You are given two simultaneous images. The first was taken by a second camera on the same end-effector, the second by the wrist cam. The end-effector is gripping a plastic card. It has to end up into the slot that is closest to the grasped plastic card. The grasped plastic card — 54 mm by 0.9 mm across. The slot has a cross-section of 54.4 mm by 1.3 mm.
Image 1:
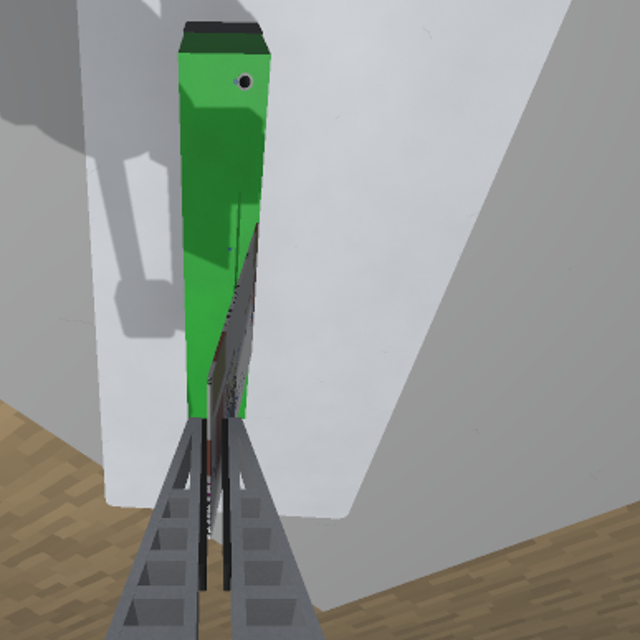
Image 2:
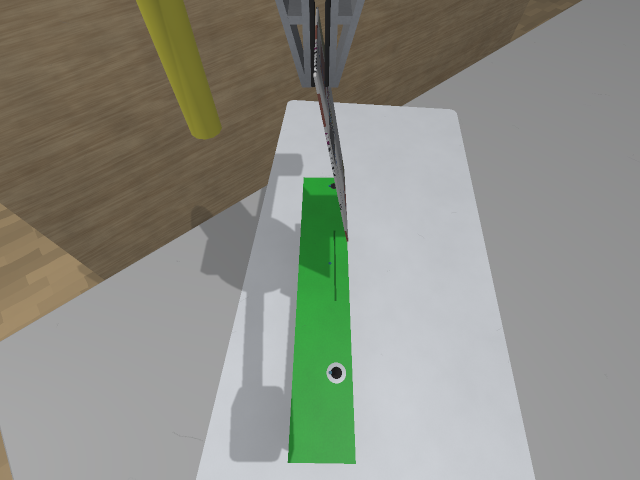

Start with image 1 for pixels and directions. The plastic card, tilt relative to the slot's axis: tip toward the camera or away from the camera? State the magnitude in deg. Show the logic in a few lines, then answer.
If it were straight, the plastic card would be seen about 33° from end-on
It's seen about 29° from end-on
Its back end leans 33 - 29 = 4° toward the camera, so its tip points away from the camera
Final answer: 4° away
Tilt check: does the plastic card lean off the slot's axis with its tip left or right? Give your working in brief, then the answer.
Tip at (254, 292)
50 mm back along its center line: (233, 375)
If it were straight, that would be at (264, 385)
The difference has a component of 30.1 px left
At about 3.46 px/mm, that's 30.1 / 3.46 = 8.7 mm
Its back end leans asin(8.7 / 50) = 10° that way, so its tip points right
Final answer: right
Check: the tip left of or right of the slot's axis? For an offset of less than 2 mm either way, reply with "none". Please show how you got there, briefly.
Tip at (254, 292), slot at (237, 249)
Gap along the axis ≈ 52.7 mm
Pushed straight in, it lands at (247, 228)
Its miss has a component of 11.6 px right
Scale that way ≈ 2.22 px/mm
Offset = 11.6 / 2.22 = 5.2 mm
Final answer: right
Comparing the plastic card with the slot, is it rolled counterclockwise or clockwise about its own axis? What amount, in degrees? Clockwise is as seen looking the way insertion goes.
1° counterclockwise
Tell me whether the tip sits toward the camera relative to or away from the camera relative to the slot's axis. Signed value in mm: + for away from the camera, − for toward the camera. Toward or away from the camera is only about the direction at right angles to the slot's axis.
-9.9
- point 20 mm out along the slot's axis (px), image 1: (238, 271)
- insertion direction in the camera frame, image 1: [0.00, -0.62, 0.79]
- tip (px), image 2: (345, 202)
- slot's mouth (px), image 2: (334, 263)
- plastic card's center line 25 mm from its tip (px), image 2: (339, 169)
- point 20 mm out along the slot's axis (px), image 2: (336, 248)
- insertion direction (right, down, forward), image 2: [0.00, 0.53, 0.85]
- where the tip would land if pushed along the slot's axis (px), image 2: (340, 250)
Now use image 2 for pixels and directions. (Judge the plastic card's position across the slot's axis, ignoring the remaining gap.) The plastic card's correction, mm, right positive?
-2.8 mm
